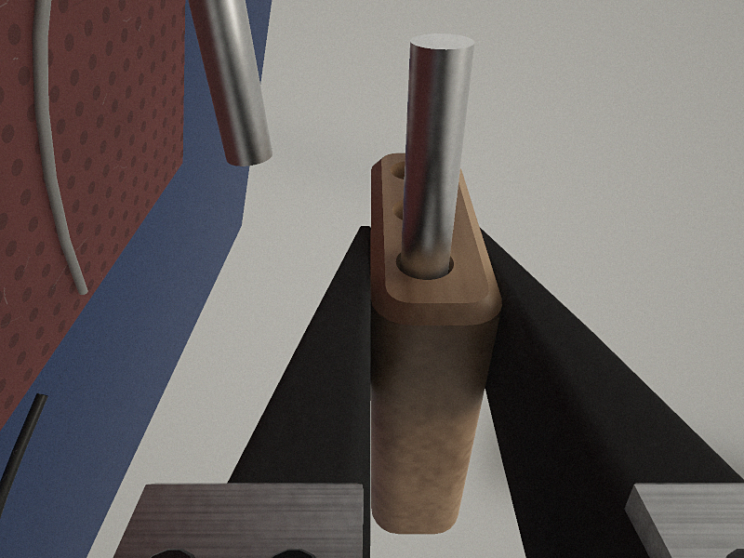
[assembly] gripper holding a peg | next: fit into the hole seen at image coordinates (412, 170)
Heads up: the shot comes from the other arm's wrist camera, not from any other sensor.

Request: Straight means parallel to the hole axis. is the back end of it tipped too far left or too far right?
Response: left
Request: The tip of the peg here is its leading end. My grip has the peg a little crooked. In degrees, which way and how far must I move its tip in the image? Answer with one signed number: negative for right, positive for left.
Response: 3°
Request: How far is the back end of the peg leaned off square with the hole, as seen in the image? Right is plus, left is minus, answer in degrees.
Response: -3°
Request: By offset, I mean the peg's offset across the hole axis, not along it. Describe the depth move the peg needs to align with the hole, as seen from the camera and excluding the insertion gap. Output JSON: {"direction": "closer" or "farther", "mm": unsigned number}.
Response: {"direction": "farther", "mm": 17}
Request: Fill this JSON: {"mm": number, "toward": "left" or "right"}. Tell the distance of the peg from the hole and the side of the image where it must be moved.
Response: {"mm": 30, "toward": "right"}
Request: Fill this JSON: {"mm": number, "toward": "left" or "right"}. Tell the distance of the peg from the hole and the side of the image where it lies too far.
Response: {"mm": 30, "toward": "left"}
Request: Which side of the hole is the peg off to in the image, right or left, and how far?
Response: Left, 30 mm
